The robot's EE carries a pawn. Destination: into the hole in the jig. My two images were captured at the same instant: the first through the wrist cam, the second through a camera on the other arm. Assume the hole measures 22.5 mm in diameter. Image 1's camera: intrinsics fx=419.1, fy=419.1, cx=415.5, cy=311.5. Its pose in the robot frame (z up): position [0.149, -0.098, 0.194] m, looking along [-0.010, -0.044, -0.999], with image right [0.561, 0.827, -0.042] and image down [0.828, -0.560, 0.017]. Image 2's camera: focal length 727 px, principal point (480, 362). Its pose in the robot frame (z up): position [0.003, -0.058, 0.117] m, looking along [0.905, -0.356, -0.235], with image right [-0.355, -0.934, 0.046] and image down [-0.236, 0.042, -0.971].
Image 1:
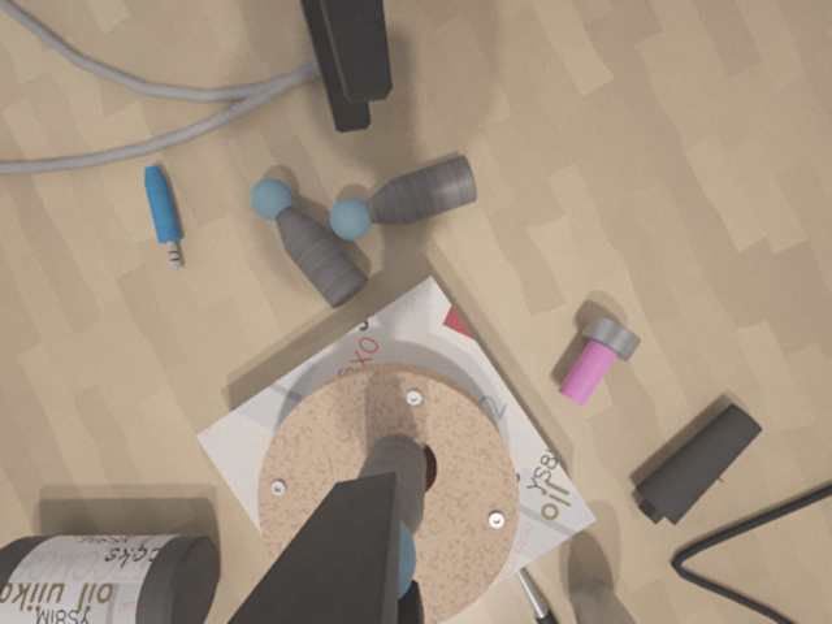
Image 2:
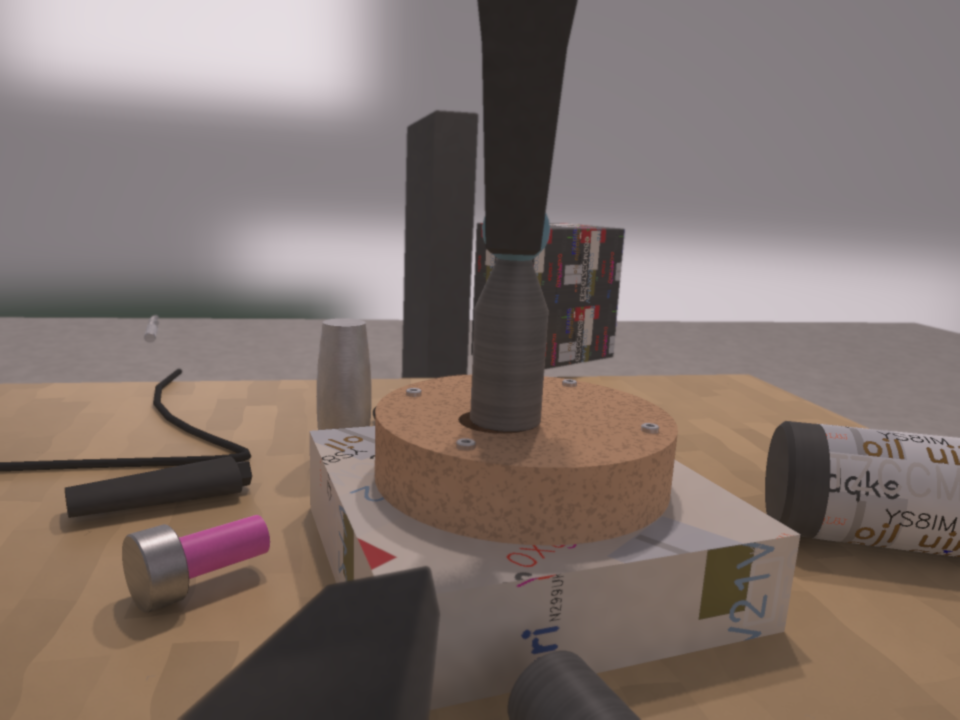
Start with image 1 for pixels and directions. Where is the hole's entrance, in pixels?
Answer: (405, 467)

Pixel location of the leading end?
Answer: (396, 463)

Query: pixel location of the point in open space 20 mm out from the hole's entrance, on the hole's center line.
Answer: (400, 493)

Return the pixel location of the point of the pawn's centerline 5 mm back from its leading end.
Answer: (395, 469)

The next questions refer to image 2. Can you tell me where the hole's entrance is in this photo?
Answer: (496, 420)

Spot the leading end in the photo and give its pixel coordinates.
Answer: (505, 420)

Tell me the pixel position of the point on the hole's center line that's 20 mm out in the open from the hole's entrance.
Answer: (499, 354)

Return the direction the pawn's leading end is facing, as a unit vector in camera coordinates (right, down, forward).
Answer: [-0.04, 0.97, 0.25]

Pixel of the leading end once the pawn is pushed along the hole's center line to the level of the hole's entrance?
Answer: (505, 423)

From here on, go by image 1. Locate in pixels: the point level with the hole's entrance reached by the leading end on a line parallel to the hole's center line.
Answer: (396, 462)

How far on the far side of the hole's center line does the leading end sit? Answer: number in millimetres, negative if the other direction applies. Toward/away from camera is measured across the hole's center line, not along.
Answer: -1.1

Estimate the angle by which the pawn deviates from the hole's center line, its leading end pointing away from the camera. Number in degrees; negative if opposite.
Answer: 1
